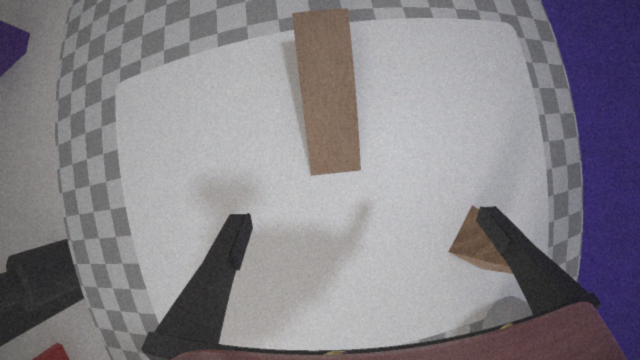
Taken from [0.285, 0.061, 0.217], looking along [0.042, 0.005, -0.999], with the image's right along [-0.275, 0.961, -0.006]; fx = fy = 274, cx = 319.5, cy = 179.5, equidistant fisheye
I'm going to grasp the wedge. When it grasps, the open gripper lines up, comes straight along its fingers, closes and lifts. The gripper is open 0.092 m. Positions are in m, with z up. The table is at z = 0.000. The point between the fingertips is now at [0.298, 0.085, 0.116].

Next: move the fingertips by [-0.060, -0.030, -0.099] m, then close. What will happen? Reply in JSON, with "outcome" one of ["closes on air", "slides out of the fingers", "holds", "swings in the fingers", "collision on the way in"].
{"outcome": "holds"}
